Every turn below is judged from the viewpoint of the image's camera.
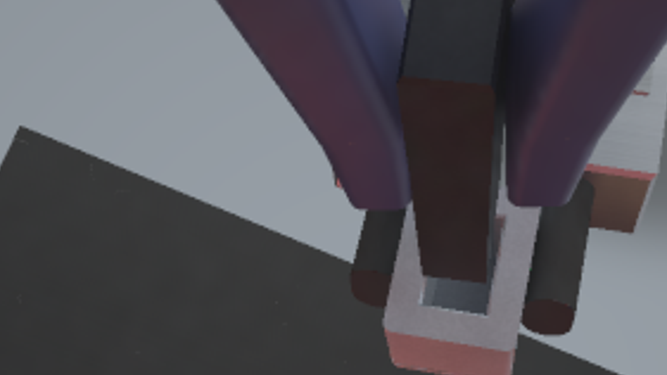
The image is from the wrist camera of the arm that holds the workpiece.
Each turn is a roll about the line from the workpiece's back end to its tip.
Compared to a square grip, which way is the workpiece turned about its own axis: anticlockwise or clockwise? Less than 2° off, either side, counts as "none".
clockwise
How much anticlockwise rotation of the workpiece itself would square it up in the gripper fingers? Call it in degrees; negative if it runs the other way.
8
